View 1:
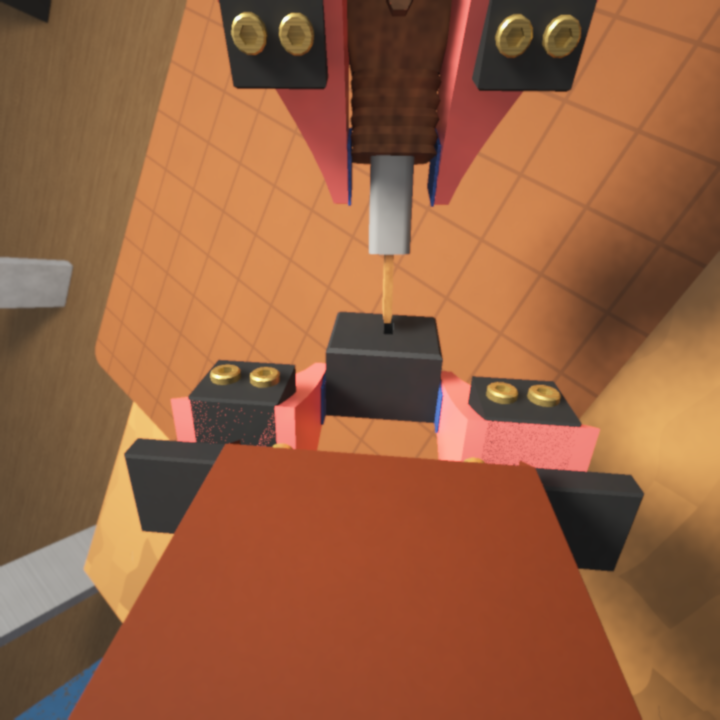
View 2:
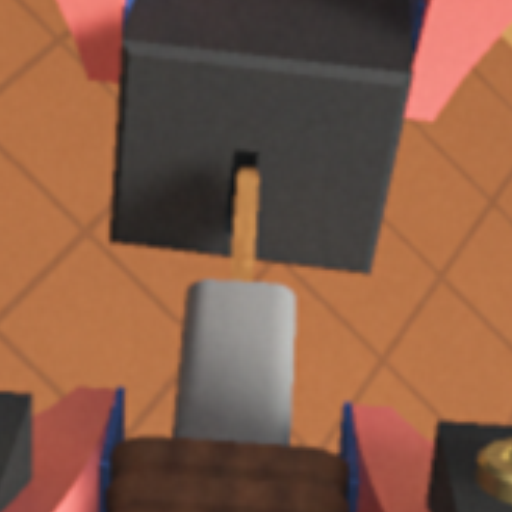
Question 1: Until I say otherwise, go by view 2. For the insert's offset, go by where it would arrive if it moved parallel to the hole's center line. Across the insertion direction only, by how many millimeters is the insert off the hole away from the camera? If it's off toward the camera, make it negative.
-1.5 mm
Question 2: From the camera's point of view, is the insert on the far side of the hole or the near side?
The near side
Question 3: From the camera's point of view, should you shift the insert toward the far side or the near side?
The far side
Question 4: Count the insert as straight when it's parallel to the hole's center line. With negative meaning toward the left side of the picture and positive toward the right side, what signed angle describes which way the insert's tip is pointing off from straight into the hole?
-2°
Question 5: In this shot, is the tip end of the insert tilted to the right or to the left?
It's tilted to the left.
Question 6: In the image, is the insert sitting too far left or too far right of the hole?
Right
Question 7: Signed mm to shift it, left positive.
0.7 mm
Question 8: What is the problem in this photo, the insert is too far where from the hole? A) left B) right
B
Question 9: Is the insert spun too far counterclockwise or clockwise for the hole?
Counterclockwise
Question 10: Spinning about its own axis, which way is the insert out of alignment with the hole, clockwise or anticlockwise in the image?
It's out anticlockwise.
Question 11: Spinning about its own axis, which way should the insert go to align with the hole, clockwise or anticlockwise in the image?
It should go clockwise.
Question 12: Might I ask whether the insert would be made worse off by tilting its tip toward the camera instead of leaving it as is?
Yes
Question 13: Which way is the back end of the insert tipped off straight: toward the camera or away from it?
The back end is tipped away from the camera.
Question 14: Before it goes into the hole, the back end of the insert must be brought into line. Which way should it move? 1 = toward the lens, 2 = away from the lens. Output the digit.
1
